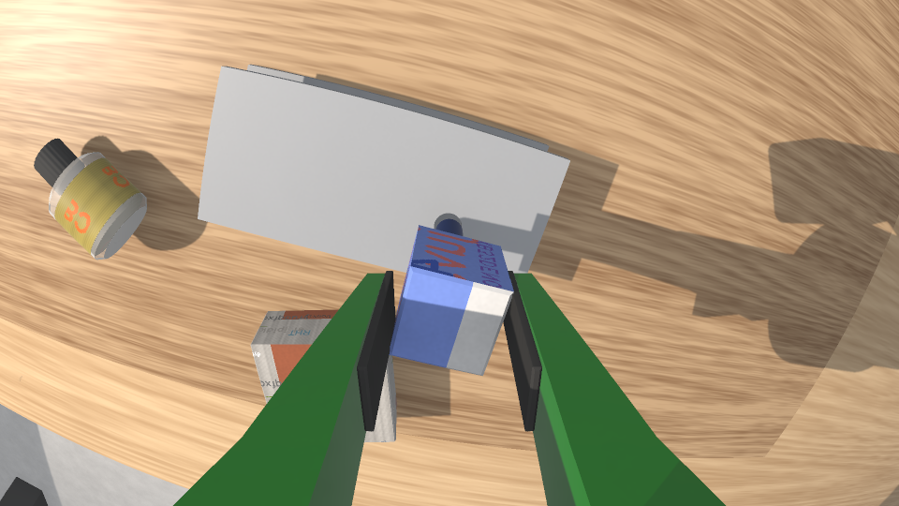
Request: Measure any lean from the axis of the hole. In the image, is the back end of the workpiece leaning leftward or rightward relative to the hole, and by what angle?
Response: Leftward, 4°
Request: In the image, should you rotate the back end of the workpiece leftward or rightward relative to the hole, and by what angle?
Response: Rightward, 4°
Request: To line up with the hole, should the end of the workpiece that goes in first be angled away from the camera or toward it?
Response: toward
